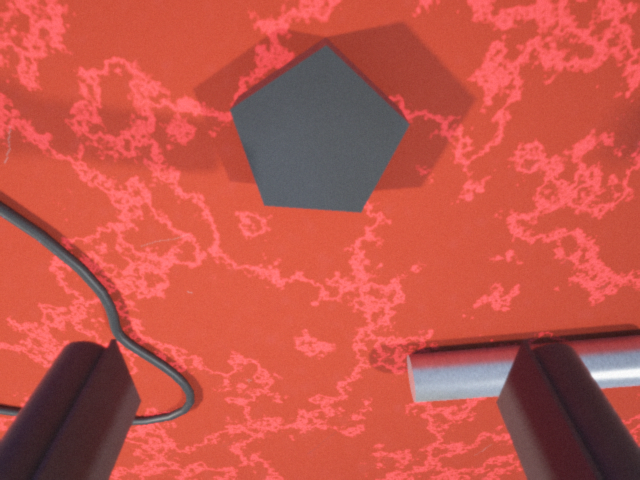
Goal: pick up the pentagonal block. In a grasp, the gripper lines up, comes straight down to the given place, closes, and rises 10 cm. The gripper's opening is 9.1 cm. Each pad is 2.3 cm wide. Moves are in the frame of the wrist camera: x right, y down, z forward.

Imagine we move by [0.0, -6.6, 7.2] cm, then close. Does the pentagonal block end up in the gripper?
Yes.

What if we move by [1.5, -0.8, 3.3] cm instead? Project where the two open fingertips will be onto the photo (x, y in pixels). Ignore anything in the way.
[225, 312] and [506, 314]

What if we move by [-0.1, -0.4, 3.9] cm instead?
[181, 320] and [450, 321]

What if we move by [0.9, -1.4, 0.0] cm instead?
[168, 313] and [546, 315]
